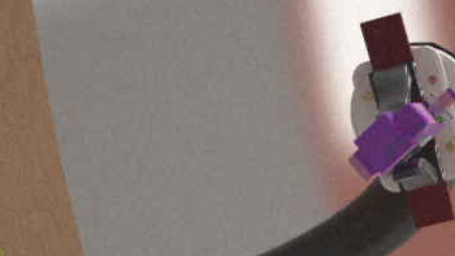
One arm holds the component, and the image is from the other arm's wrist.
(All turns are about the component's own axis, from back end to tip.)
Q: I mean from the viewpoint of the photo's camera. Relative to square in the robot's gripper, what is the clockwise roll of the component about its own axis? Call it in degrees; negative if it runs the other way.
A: -29
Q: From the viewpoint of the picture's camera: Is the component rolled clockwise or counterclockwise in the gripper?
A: counterclockwise
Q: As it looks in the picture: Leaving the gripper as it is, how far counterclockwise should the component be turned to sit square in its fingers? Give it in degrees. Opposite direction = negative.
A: -29
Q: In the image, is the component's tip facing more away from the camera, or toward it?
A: toward
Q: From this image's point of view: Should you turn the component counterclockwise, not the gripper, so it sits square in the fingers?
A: no
